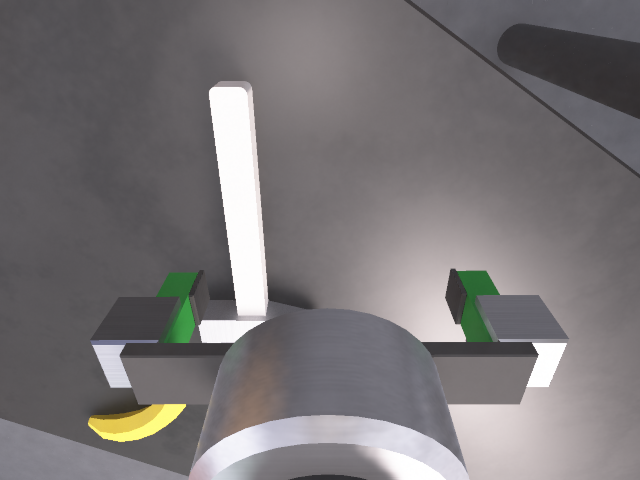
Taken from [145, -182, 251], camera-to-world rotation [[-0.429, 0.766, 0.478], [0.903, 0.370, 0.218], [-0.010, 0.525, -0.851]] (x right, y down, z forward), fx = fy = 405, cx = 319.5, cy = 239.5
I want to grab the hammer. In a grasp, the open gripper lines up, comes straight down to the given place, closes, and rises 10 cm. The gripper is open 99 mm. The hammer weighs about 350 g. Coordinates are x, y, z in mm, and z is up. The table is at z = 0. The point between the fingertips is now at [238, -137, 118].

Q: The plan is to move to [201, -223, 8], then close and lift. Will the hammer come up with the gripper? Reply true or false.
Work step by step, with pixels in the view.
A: Open fingertips: [127, 60] and [305, 58]
Their height above the table: 8 mm
Way in: clear.
Between the pads: nothing. They close 5 mm to the side of it.
Answer: false

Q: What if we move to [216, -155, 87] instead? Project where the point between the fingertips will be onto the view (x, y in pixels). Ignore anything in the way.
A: [311, 192]

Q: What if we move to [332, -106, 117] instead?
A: [302, 425]
